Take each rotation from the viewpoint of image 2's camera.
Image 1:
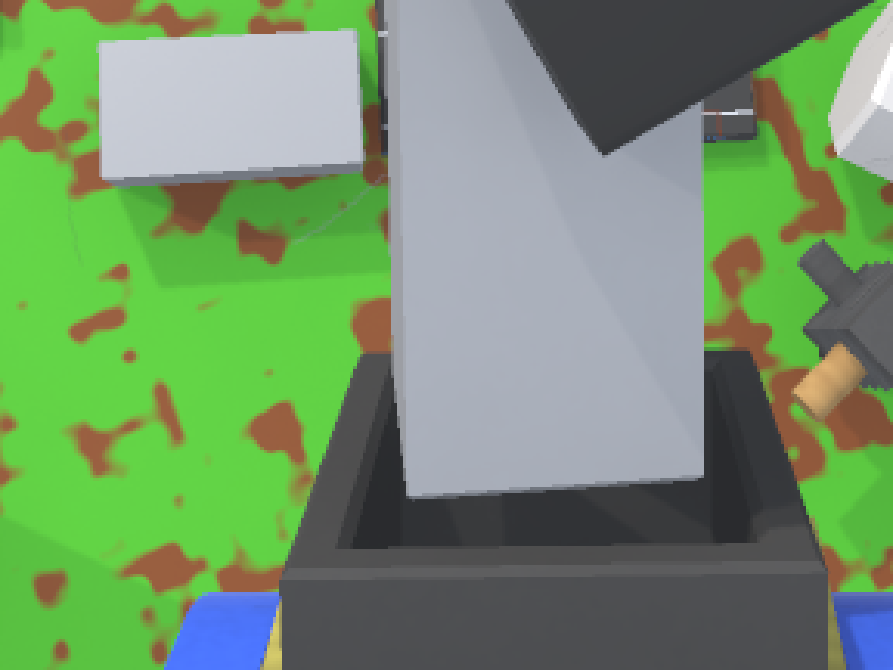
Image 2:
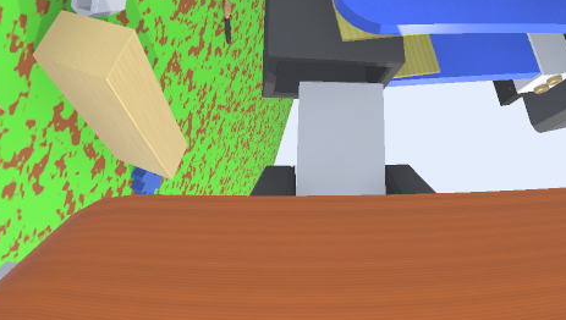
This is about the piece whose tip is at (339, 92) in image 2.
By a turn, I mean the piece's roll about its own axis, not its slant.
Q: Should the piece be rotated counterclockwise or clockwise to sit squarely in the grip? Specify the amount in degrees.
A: 0.0°
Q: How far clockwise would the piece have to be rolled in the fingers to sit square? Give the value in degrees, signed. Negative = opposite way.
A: 0.0
